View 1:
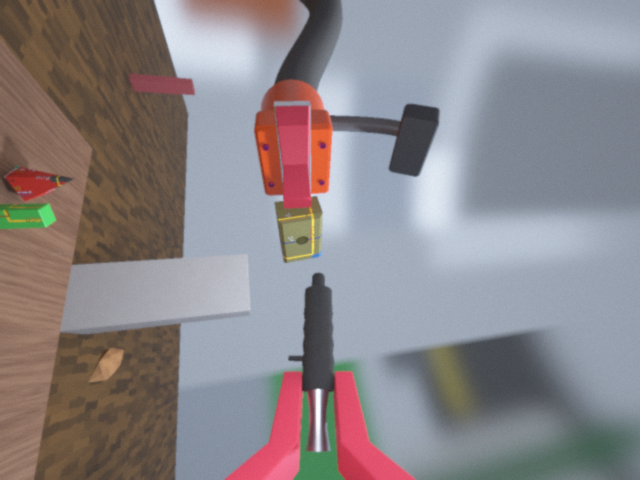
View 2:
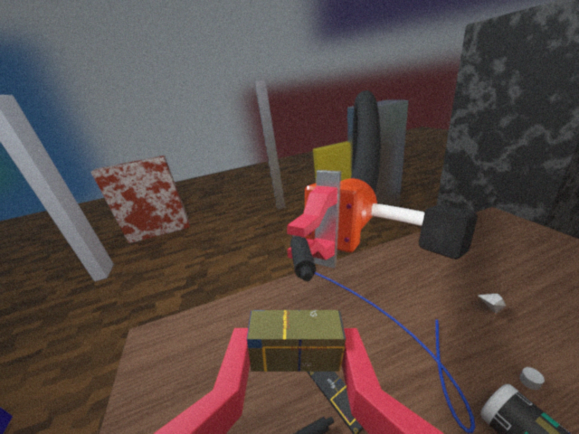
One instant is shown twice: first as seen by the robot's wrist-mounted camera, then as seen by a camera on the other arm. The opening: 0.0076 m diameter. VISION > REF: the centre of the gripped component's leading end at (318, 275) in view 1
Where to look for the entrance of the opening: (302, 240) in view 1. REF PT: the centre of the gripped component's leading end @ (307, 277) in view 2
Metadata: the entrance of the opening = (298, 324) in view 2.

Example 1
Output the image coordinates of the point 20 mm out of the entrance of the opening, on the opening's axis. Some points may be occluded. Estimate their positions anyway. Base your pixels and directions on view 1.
(309, 268)

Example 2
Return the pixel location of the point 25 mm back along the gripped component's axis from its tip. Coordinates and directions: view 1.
(318, 323)

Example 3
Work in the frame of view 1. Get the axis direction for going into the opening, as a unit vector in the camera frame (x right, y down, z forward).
[-0.23, -0.76, 0.61]

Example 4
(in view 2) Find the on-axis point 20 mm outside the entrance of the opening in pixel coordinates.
(297, 292)

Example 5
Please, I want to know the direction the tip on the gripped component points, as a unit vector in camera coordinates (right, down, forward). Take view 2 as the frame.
[0.06, 0.30, -0.95]

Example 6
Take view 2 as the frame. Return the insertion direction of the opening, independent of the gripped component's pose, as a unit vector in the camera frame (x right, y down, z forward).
[0.00, 0.51, -0.86]

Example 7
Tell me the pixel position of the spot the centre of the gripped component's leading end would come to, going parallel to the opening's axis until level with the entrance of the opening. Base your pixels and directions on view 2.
(311, 320)

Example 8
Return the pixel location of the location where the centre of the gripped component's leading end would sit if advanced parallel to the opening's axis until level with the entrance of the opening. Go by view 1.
(306, 233)

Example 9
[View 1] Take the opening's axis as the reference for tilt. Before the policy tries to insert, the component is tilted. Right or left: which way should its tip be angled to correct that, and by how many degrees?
Left, 14 degrees

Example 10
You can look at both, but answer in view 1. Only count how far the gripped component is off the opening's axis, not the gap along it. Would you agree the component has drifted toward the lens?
Yes

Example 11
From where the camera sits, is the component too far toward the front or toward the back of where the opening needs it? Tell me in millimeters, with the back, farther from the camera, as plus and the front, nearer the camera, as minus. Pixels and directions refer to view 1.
-5.5 mm

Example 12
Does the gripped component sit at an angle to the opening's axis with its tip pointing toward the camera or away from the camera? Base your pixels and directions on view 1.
Toward

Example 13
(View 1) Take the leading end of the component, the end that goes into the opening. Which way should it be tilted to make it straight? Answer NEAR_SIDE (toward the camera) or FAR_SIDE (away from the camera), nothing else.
FAR_SIDE

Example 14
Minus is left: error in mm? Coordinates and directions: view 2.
6.2 mm

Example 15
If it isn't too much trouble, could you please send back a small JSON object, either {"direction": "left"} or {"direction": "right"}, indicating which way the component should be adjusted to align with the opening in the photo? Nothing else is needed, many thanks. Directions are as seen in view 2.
{"direction": "left"}
